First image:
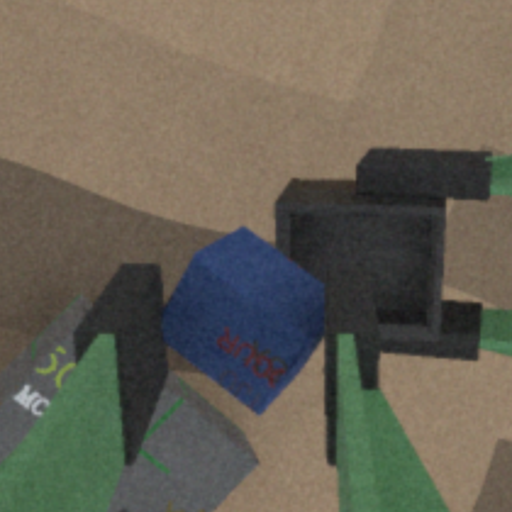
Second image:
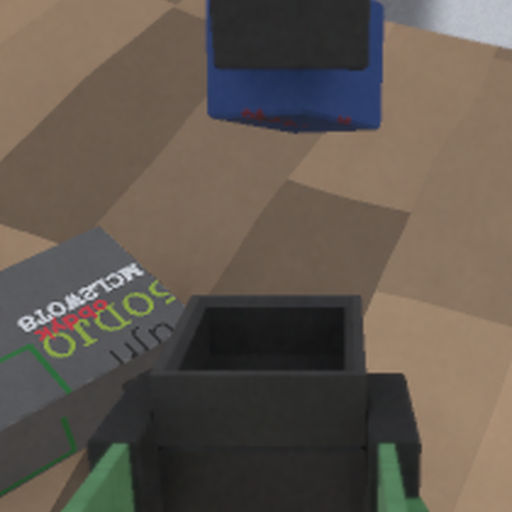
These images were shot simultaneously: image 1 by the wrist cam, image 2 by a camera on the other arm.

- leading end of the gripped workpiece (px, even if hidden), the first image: (273, 298)
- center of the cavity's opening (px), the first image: (358, 273)
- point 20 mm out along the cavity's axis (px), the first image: (351, 303)
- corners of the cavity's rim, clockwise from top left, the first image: (288, 216), (431, 220), (426, 328), (289, 321)
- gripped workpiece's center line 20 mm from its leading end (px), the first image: (230, 334)
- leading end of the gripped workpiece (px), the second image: (297, 124)
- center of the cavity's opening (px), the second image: (268, 329)
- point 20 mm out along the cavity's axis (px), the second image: (263, 215)
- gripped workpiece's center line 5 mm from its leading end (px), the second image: (297, 94)
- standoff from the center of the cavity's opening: 33 mm
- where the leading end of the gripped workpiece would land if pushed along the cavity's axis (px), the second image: (301, 302)
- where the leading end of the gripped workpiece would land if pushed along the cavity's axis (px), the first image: (297, 250)

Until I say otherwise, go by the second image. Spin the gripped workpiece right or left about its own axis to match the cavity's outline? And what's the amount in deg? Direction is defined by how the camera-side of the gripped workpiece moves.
right, 31 degrees

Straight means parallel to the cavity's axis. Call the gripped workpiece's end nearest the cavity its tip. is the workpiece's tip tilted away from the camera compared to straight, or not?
no

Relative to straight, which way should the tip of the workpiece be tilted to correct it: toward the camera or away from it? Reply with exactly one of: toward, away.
away

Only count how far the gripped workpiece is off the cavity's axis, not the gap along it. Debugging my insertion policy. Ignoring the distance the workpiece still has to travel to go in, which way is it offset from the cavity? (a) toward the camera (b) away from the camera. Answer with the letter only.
b

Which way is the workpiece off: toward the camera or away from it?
Away from the camera, 14 mm.

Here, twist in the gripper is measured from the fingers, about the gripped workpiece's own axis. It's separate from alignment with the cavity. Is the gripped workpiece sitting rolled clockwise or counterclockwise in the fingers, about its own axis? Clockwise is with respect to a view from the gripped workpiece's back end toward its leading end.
clockwise
